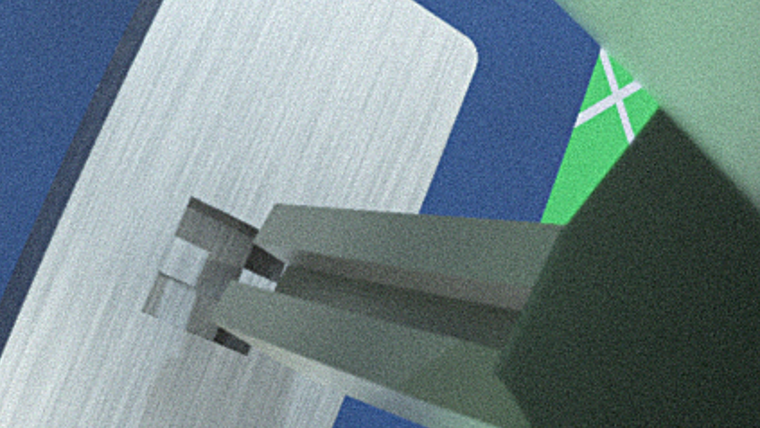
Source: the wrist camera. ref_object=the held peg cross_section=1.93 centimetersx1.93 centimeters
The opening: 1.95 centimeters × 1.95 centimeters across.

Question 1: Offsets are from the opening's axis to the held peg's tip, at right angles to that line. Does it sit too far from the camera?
Yes.
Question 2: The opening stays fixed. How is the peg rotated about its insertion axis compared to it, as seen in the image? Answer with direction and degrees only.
clockwise 7 degrees
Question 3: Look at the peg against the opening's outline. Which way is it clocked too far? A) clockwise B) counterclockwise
A
